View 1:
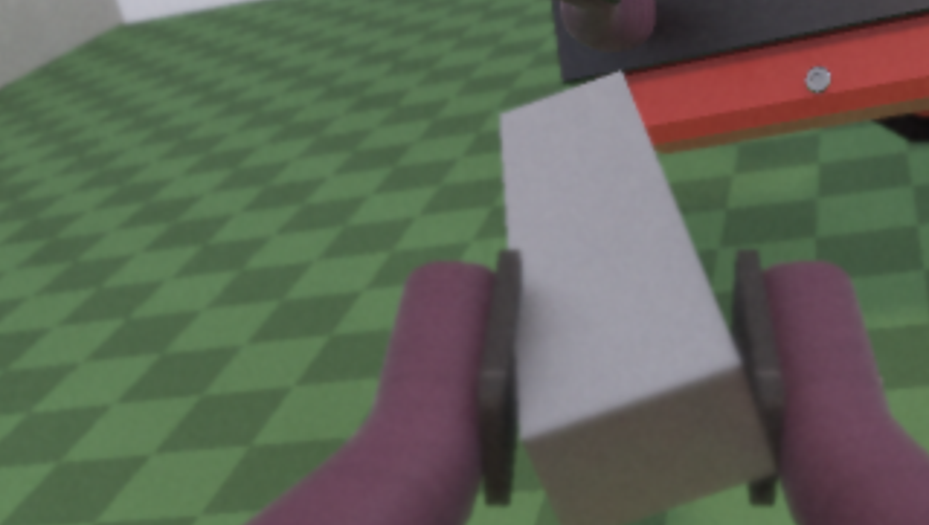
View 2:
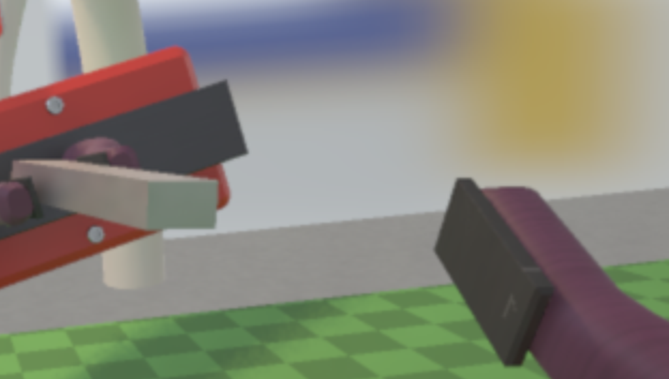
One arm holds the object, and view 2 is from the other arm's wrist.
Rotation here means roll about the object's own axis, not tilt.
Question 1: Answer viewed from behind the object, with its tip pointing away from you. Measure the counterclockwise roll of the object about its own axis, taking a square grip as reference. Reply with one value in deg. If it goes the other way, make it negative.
19
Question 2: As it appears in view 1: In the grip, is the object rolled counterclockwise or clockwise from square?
Counterclockwise
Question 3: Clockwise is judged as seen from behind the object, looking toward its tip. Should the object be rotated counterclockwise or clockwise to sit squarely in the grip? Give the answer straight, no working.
Clockwise
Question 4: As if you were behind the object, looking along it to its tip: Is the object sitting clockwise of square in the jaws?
No
